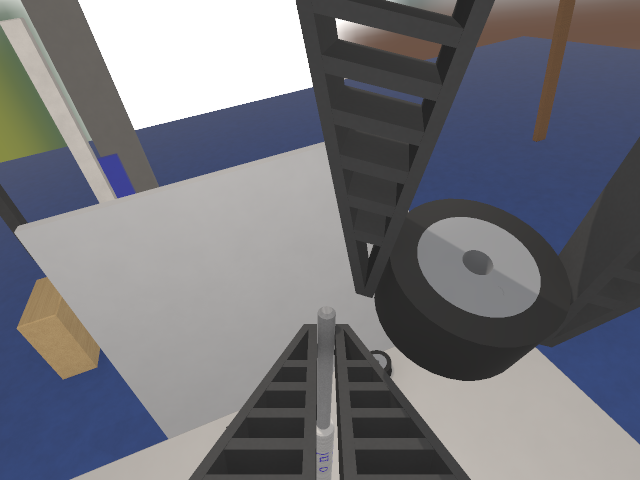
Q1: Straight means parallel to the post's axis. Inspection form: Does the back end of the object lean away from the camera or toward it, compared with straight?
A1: The back end leans 17° toward the camera.
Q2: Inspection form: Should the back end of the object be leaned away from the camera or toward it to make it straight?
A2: The back end should be leaned 17° away from the camera.
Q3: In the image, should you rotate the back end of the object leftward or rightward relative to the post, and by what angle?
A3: Leftward, 7°
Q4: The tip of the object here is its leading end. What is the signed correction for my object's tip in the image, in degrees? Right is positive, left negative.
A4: 7°
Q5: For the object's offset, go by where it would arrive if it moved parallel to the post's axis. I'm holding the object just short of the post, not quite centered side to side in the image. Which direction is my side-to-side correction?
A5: Leftward.
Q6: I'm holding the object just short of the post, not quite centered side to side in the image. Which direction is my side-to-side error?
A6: Rightward.
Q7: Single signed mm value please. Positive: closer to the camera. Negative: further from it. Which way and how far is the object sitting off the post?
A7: 1.5
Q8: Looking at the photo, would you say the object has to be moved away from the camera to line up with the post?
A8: Yes
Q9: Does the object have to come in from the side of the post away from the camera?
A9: No
